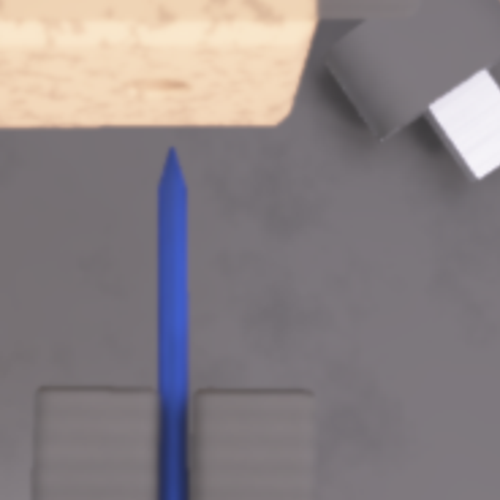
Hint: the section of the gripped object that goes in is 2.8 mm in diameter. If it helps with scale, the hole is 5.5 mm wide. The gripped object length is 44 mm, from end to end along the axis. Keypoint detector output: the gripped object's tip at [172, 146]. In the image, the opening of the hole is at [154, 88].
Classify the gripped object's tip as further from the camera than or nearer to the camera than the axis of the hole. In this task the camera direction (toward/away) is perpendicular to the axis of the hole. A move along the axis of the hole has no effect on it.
Further
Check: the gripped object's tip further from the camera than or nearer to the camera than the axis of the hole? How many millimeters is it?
Further, 18 mm
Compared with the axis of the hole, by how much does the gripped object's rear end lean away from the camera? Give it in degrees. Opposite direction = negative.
-8
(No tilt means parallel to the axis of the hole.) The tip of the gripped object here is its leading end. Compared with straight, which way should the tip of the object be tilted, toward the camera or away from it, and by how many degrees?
Toward the camera, 8°
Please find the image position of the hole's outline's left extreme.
[120, 88]
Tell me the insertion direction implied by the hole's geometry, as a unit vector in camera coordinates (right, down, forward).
[-0.01, -0.99, 0.14]
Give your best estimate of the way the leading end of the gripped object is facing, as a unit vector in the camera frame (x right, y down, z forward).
[-0.01, -0.96, 0.27]
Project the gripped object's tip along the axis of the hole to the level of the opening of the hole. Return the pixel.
[171, 134]
